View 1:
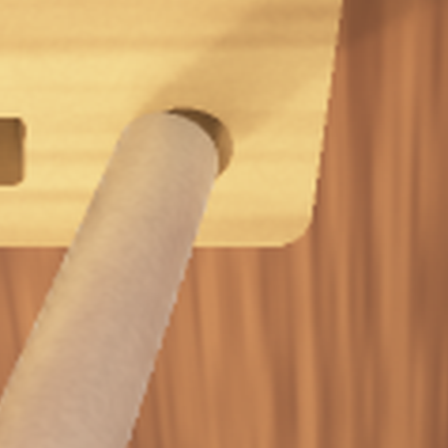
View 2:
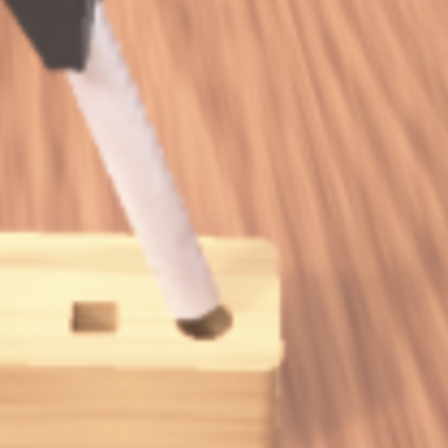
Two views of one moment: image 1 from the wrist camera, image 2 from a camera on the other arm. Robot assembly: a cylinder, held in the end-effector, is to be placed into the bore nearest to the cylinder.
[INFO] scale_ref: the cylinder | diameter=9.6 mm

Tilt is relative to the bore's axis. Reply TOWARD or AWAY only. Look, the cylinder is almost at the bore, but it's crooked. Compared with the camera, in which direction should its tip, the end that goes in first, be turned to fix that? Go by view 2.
AWAY
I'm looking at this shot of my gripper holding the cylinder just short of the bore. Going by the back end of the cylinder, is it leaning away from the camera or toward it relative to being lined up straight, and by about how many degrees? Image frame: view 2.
Away from the camera, 5°
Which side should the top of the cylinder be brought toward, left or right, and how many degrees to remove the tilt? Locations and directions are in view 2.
Right, 20°
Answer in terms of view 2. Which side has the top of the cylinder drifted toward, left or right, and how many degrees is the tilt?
Left, 20°
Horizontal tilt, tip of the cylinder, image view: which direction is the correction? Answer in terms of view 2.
Left
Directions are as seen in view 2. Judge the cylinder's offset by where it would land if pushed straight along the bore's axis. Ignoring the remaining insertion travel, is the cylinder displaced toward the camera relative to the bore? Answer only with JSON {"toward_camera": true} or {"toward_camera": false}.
{"toward_camera": false}
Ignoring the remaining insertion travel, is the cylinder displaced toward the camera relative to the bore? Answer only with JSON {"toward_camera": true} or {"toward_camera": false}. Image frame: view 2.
{"toward_camera": false}
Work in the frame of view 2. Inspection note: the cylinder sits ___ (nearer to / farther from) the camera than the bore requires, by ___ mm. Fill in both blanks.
Farther from, 1.6 mm
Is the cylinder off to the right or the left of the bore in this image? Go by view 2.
The left
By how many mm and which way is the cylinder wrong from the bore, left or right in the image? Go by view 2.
1.7 mm left
